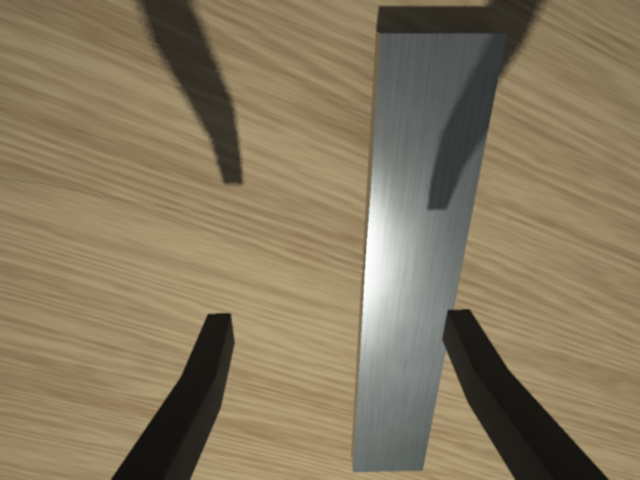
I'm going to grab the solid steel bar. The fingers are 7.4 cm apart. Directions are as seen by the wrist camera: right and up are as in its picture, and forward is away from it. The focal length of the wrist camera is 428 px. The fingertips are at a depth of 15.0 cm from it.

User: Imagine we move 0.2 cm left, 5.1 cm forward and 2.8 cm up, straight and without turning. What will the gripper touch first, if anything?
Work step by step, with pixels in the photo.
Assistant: Path of the gripper's tip: (339, 327) to (331, 244)
Height above the table: 6.0 cm to 0.1 cm
After 4.8 cm, a finger hits the solid steel bar at (433, 241).
Answer: The solid steel bar
